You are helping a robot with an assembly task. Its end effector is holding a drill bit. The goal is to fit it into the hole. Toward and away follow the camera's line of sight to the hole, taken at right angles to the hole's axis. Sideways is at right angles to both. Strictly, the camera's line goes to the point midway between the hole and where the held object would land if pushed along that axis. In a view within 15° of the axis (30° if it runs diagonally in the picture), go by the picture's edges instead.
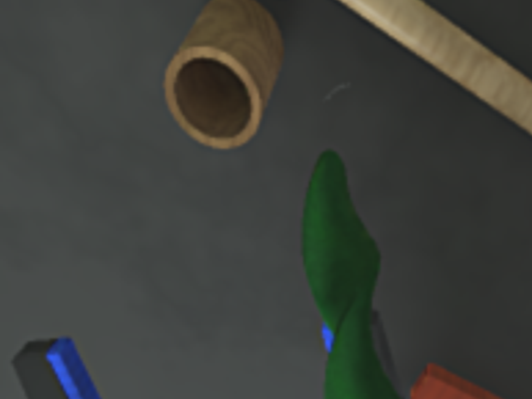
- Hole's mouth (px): [213, 99]
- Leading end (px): [330, 181]
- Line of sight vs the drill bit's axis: 42°
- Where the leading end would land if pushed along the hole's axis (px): [338, 146]
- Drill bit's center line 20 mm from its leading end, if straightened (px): [316, 241]
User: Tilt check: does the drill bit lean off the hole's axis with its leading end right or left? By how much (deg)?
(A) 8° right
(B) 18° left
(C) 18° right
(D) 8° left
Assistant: B
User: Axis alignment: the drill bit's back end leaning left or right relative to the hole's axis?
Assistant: Right
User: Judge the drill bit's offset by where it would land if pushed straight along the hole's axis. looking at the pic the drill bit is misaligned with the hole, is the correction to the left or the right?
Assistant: to the left
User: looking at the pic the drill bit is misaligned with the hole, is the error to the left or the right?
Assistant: to the right
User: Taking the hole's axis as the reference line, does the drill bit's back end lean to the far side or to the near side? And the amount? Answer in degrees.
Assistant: 12° to the far side
